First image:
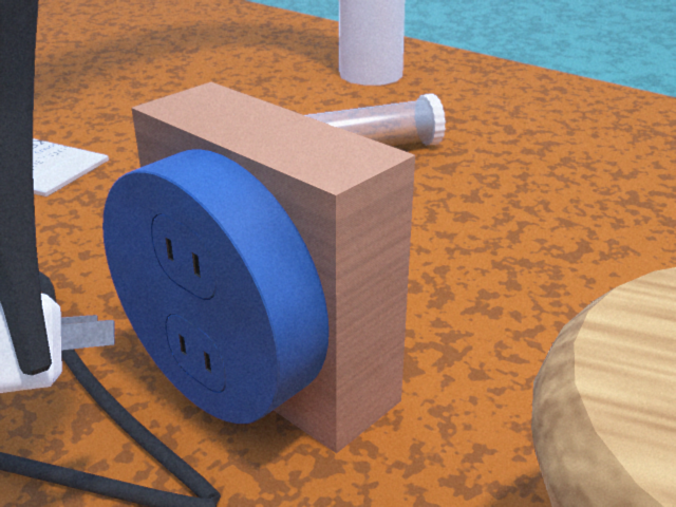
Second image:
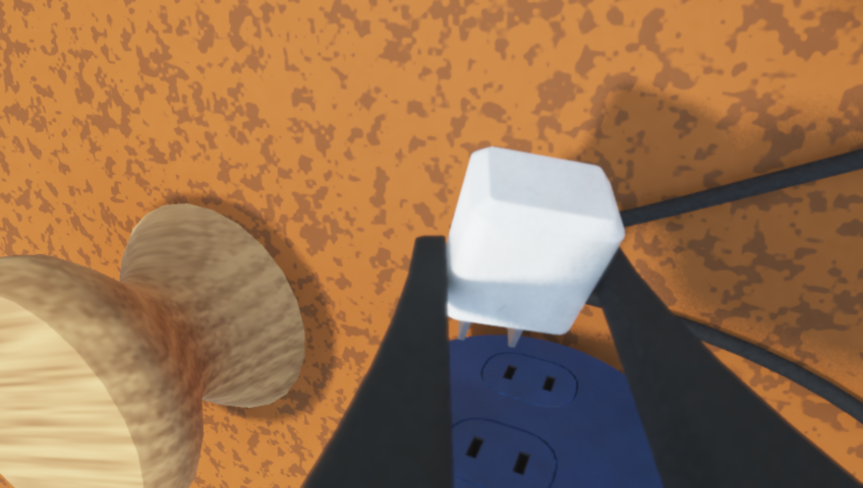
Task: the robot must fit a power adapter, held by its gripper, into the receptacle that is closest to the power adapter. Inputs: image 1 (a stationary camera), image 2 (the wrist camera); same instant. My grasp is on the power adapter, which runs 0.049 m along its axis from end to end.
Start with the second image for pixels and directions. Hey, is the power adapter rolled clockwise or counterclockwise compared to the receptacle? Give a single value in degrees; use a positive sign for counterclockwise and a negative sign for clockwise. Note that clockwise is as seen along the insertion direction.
22
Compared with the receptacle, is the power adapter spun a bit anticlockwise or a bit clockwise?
anticlockwise
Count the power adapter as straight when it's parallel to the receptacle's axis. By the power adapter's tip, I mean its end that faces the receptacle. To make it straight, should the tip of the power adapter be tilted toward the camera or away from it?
The tip should be tilted 20° toward the camera.
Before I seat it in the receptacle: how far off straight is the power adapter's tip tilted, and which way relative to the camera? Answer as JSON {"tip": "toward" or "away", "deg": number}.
{"tip": "away", "deg": 20}
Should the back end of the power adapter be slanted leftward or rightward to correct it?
It should be slanted leftward.
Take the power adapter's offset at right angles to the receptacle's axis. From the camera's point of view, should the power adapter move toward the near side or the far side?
Toward the near side.
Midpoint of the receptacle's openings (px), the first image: [182, 257]
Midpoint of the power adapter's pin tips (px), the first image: [105, 329]
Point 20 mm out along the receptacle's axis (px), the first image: [125, 285]
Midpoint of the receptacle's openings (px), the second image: [498, 454]
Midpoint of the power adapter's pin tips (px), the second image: [485, 333]
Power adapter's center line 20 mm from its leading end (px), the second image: [507, 281]
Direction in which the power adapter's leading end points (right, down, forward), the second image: [-0.18, 0.70, 0.69]
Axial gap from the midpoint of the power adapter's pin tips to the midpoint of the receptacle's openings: 0.0324 m
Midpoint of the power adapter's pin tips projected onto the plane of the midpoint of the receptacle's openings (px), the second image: [473, 434]
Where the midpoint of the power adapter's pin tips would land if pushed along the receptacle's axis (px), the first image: [201, 279]
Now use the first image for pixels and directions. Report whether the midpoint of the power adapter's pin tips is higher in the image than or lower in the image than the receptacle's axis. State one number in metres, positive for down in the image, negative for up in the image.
0.0082
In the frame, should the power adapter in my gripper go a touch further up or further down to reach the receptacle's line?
up
